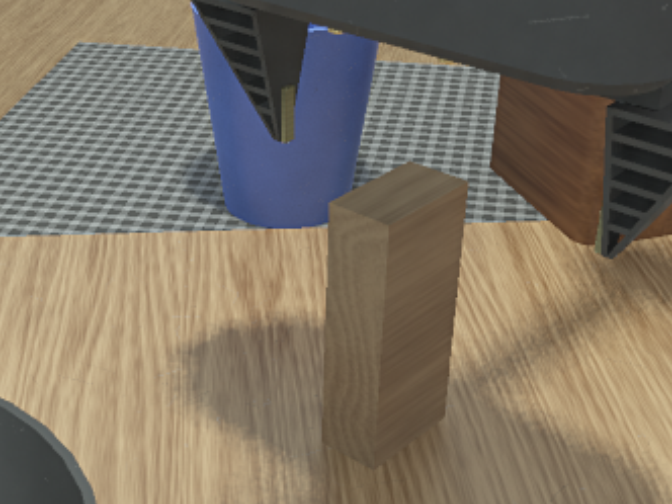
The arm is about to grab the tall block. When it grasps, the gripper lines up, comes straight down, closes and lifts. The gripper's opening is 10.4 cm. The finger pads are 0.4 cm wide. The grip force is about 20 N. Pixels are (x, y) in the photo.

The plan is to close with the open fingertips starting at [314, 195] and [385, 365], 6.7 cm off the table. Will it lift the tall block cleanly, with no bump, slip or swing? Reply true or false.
false
